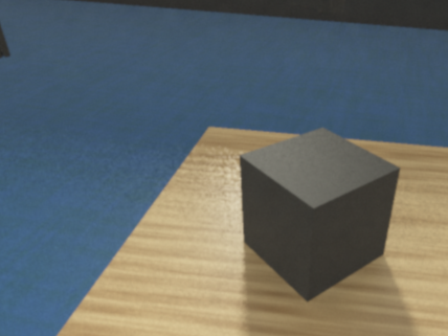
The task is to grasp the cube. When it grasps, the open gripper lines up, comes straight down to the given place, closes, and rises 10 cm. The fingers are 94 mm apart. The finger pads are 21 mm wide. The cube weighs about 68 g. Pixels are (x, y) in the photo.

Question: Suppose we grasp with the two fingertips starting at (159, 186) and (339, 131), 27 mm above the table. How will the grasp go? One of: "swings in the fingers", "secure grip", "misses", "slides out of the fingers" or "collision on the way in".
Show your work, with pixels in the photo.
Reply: Way in: clear.
Between the pads: nothing. They close 7 mm to the side of it.
Answer: misses
